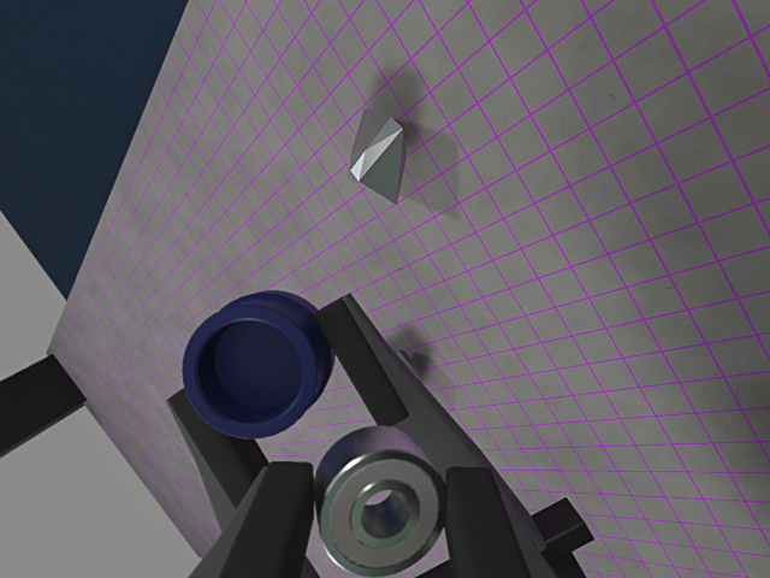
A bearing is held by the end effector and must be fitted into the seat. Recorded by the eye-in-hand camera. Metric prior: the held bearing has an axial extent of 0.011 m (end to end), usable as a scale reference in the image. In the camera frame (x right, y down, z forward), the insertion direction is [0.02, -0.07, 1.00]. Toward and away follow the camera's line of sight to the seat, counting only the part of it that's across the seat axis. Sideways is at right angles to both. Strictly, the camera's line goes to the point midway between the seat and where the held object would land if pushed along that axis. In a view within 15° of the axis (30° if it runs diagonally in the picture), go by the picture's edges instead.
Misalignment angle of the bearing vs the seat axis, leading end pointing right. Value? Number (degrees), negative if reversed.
-14

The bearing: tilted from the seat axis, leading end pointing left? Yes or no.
Yes

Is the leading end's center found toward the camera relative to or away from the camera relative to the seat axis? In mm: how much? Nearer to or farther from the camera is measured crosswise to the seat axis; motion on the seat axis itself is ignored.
4.5 mm away

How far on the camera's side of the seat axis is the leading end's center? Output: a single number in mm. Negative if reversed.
-4.5

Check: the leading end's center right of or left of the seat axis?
Right

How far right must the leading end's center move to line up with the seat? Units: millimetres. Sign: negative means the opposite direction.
-34.0

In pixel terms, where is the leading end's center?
(372, 483)

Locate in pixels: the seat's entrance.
(249, 372)

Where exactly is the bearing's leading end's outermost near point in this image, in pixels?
(396, 428)

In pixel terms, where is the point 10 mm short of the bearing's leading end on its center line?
(385, 512)

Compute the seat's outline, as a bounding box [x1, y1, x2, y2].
[197, 320, 301, 424]

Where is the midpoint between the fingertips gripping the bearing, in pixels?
(379, 493)

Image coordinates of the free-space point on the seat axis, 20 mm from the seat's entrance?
(215, 402)

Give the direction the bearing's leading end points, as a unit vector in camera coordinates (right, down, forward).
[-0.24, -0.09, 0.97]

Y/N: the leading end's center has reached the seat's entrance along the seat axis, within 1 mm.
No

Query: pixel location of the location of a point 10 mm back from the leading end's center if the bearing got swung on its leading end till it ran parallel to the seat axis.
(371, 512)

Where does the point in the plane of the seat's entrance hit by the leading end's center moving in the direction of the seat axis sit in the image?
(374, 452)
